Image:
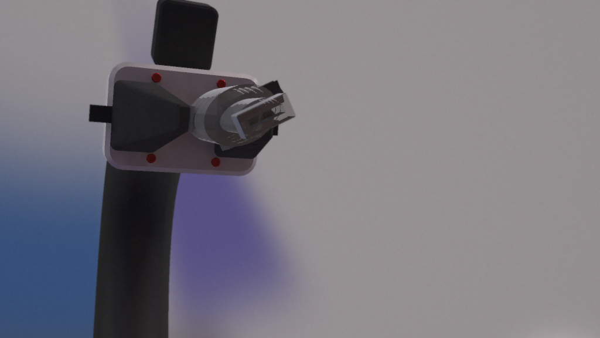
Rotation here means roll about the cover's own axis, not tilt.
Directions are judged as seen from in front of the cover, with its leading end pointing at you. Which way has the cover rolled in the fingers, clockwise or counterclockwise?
counterclockwise

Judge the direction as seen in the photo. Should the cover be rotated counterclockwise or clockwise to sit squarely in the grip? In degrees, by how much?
clockwise, 29°
